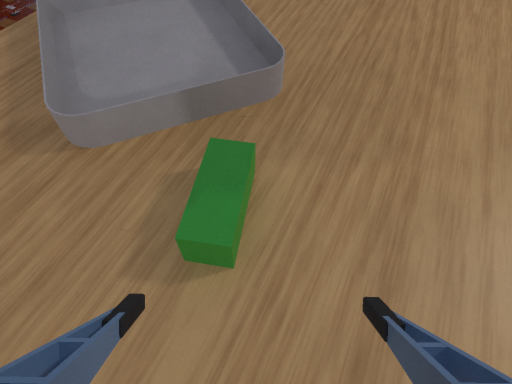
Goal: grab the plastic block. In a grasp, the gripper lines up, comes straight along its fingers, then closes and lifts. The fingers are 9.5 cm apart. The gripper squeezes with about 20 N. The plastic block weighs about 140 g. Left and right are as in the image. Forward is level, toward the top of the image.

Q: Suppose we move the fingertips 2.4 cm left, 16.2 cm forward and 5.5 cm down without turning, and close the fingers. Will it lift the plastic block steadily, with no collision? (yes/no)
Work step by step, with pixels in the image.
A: Open fingertips: (172, 132) and (280, 134)
Their height above the table: 4.1 cm
Way in: clear.
Between the pads: nothing. They close 0.2 cm to the side of it.
Answer: no

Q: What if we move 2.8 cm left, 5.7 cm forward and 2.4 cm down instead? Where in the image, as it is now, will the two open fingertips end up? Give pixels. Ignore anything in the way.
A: (129, 216) and (287, 218)

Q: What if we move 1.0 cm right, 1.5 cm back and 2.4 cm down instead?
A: (174, 349) and (375, 352)

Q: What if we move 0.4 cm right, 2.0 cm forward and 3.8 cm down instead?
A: (177, 286) and (342, 288)

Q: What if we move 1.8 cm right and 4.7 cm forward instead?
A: (197, 210) and (378, 212)

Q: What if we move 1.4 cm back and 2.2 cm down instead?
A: (152, 344) and (354, 347)

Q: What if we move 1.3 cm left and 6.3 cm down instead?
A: (153, 333) and (311, 335)

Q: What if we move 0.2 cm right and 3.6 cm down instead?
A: (168, 321) and (347, 324)
